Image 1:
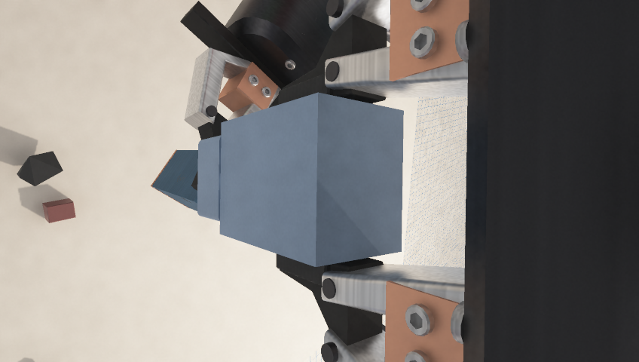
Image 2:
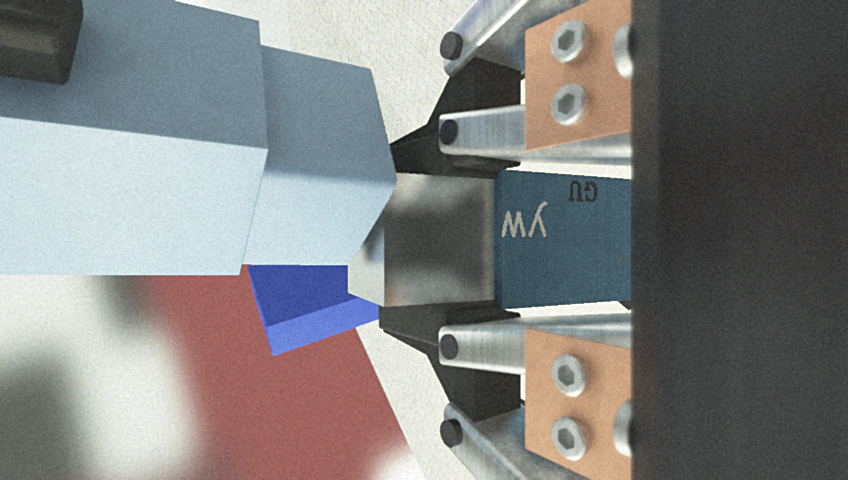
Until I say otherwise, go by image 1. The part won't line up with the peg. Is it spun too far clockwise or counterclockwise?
It's spun 32° too far counterclockwise.

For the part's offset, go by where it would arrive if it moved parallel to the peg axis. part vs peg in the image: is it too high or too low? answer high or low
high

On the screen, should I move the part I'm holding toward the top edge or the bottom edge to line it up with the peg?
bottom

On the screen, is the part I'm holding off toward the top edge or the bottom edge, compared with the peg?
top

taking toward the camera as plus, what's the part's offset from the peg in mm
+12.9 mm

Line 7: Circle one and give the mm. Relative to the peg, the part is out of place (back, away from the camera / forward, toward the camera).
Forward, toward the camera, 12.9 mm

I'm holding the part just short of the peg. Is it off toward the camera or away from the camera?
It's off toward the camera.

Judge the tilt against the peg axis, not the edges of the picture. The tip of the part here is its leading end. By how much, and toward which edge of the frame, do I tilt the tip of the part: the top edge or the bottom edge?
3° toward the top edge

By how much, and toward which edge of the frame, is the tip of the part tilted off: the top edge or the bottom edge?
3° toward the bottom edge

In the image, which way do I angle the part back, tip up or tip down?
Tip up
